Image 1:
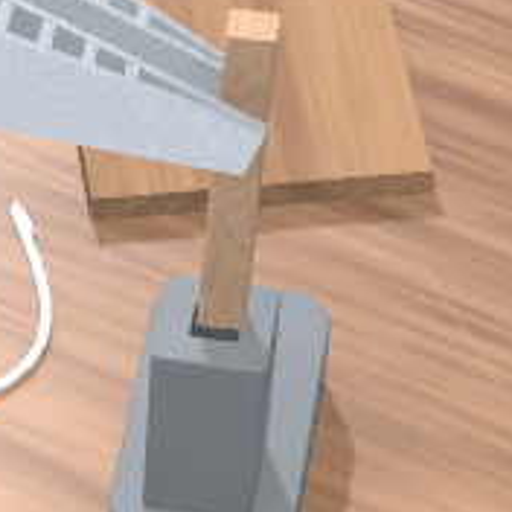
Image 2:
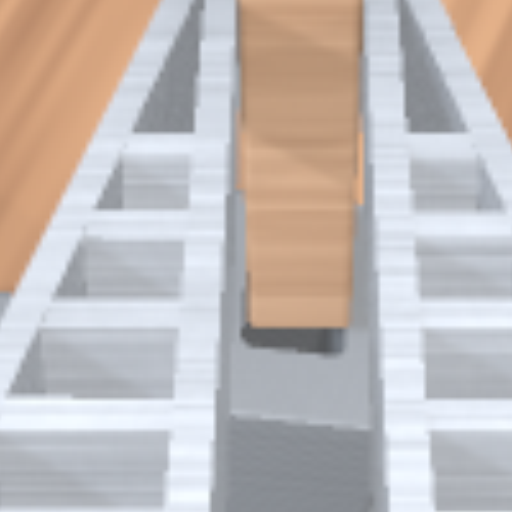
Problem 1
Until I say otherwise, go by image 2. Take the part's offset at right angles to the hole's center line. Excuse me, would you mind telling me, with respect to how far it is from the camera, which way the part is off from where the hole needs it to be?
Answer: Too far from the camera
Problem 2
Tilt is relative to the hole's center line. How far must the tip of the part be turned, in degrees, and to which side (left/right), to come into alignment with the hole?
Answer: 9 degrees, left
